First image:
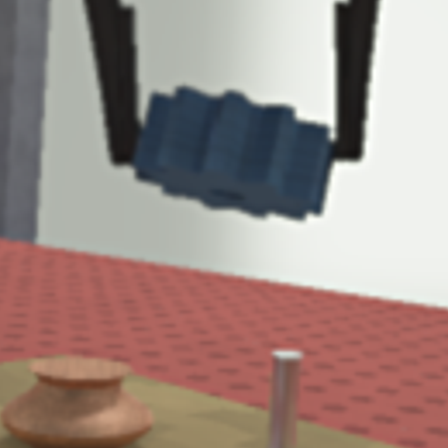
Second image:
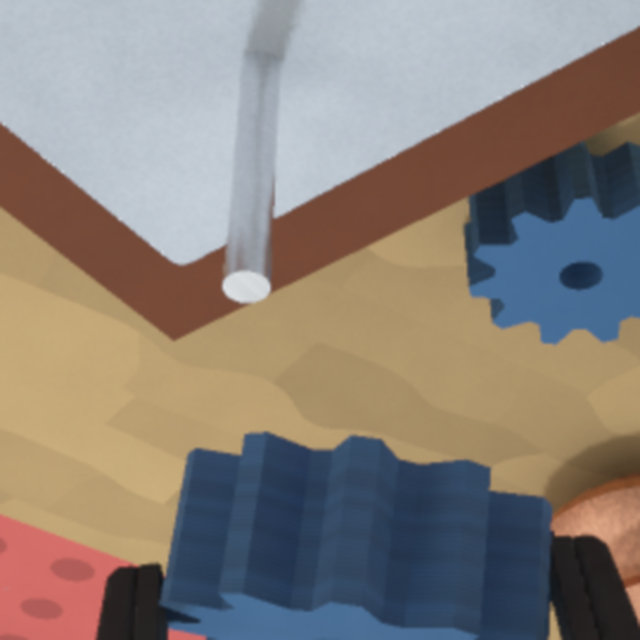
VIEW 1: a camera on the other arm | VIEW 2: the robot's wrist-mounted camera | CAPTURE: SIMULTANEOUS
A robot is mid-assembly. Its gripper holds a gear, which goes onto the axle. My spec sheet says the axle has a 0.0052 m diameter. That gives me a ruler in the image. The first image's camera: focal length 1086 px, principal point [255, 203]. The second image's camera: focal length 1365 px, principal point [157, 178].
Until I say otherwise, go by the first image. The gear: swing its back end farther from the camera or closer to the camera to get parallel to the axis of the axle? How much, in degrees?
closer, 15 degrees

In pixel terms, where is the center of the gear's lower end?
[226, 194]

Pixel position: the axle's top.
[287, 354]

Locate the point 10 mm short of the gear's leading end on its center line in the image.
[239, 140]

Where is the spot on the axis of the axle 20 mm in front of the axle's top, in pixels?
[295, 240]

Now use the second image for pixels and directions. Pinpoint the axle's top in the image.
[246, 287]

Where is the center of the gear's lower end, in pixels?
[364, 499]

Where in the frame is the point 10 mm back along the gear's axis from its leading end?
[351, 609]

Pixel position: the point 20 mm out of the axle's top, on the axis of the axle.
[236, 441]

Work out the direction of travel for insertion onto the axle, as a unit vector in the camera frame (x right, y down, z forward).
[0.10, -0.70, 0.71]

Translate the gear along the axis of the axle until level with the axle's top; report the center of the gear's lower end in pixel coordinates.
[361, 277]

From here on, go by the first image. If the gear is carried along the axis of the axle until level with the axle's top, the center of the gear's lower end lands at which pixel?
[216, 349]
